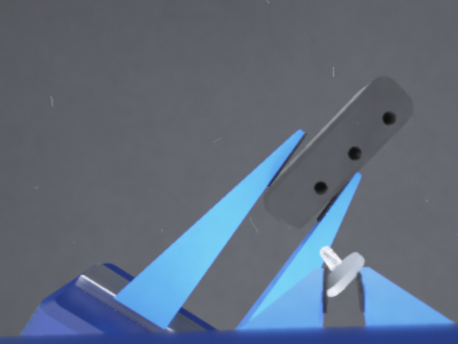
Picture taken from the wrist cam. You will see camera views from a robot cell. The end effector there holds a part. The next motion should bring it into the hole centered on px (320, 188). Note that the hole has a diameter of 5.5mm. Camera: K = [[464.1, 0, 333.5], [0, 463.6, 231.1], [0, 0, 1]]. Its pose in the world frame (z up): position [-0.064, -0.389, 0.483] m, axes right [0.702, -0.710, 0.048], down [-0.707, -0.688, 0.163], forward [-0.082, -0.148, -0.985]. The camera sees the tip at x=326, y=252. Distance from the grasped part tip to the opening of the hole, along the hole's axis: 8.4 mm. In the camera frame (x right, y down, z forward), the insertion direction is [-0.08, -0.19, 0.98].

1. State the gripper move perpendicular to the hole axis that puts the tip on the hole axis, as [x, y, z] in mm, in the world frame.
[16.3, 18.4, 0.9]
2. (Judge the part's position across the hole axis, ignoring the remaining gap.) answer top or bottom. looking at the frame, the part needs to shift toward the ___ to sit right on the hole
top
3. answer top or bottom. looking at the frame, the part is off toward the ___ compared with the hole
bottom
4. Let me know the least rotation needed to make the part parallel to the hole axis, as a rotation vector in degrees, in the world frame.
[-4, -5, 0]
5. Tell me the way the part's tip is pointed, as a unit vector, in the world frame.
[-0.08, 0.12, -0.99]
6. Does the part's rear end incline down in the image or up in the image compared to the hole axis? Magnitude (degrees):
1 degree up
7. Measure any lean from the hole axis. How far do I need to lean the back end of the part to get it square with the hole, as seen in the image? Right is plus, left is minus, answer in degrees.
-6°
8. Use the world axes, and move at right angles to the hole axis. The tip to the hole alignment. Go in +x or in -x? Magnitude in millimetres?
16 mm +x
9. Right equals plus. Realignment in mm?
-2 mm
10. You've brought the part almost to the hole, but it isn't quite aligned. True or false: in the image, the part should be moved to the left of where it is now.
True
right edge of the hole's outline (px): x=327, y=188
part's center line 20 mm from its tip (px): x=336, y=265
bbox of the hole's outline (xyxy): [314, 181, 327, 195]
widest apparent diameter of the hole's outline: 14 px
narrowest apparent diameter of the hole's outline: 14 px
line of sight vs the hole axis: 7 degrees
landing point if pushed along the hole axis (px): x=324, y=247
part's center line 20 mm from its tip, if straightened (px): x=330, y=265
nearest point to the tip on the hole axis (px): x=322, y=190
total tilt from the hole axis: 6 degrees
